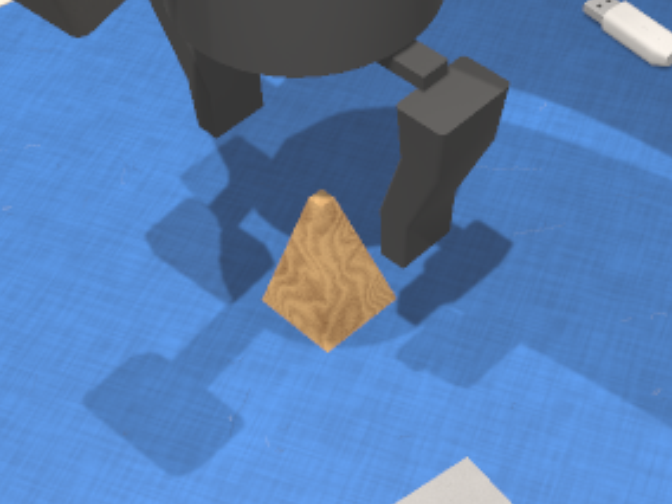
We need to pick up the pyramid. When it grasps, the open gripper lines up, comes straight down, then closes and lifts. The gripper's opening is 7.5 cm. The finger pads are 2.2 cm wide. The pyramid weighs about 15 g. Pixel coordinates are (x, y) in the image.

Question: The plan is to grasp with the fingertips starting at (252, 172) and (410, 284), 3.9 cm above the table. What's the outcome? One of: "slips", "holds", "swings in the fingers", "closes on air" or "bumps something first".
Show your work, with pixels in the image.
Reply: Way in: clear.
The fingers overlap it by 1.3 cm from their tips.
Width at the pads: 1.2 cm
Once gripped, the pads press on it about 15° from head-on.
Weight: about 15 g
Center of mass: (327, 270), 0.0 cm horizontally from the middle of where it's gripped
The pads can hold that.
Answer: holds
